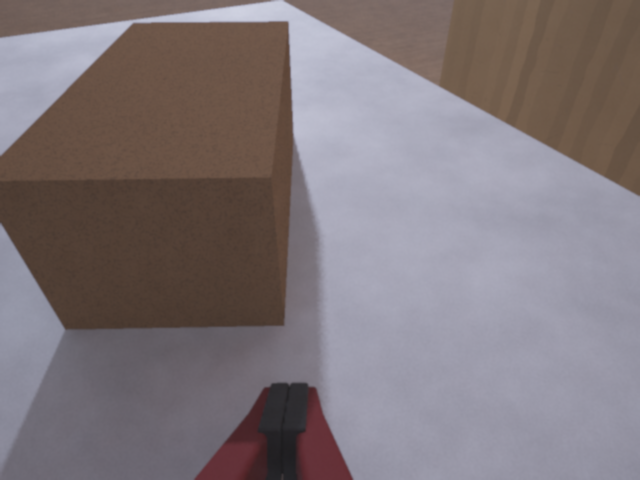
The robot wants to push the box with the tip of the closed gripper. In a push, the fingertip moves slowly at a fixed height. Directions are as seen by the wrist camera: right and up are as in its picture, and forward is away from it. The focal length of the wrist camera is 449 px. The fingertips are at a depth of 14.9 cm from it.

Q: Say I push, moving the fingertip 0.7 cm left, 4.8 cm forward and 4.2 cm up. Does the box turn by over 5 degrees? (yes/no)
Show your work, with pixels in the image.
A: The push goes from (289, 403) to (280, 269).
In the image, it goes mostly up.
The center of mass is at (196, 148). Projected to the push's height, it's at (206, 198).
The push's line passes right of the center of mass.
Pushing up, right of the center of mass, turns it counterclockwise.
Answer: yes

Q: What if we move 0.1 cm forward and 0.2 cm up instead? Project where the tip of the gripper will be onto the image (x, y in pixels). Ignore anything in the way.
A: (290, 395)

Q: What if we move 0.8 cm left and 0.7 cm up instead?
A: (266, 383)
